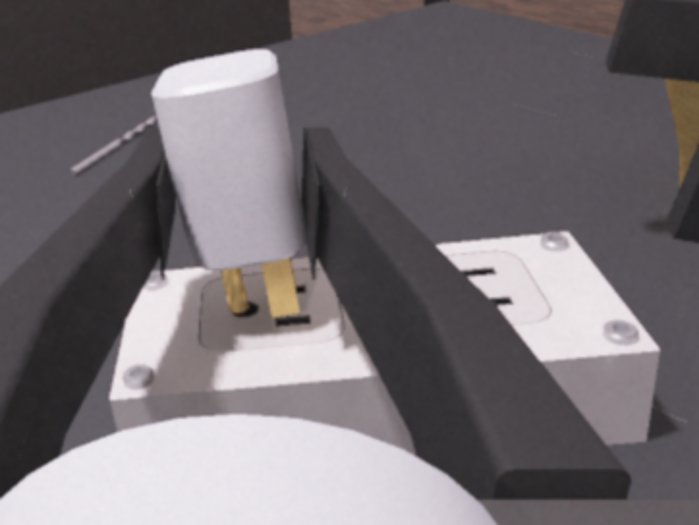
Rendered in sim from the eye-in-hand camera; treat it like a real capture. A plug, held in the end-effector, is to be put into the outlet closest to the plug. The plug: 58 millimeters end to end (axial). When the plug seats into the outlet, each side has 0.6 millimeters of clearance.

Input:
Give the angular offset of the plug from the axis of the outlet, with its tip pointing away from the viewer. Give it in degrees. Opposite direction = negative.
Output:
-7
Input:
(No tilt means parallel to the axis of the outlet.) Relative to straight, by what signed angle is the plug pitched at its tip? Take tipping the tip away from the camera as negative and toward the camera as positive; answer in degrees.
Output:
+7°
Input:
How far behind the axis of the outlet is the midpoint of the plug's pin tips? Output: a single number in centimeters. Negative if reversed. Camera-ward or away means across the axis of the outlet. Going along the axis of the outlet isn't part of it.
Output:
-0.03
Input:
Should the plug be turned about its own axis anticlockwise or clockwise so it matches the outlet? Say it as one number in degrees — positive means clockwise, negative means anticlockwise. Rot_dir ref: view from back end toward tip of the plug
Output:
0
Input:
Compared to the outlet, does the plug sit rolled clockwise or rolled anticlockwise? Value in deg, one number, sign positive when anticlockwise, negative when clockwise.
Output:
0
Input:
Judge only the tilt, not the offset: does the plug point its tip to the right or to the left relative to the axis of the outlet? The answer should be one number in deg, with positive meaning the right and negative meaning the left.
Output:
4
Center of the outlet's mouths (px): [269, 307]
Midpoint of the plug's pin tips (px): [263, 305]
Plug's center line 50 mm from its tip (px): [222, 103]
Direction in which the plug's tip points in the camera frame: [0.19, 0.93, 0.32]
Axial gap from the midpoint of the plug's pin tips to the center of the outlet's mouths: 0.09 cm
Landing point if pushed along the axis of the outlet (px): [264, 308]
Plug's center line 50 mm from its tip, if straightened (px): [240, 108]
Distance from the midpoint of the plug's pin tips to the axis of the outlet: 0.14 cm
